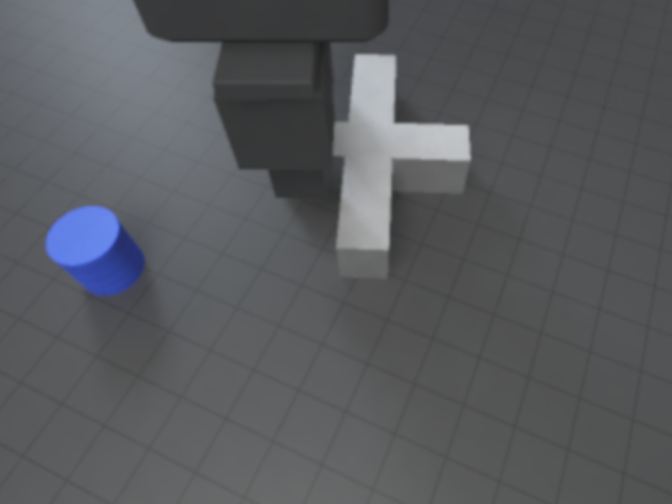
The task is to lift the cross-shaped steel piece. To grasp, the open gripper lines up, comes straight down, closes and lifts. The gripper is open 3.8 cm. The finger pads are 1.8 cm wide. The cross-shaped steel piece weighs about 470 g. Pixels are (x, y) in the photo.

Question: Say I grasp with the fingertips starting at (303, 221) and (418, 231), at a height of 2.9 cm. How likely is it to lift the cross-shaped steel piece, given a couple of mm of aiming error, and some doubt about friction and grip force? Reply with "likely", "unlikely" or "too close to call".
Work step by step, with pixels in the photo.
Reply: Way in: clear.
Between the pads: nothing. They close 0.8 cm short of it.
Answer: unlikely
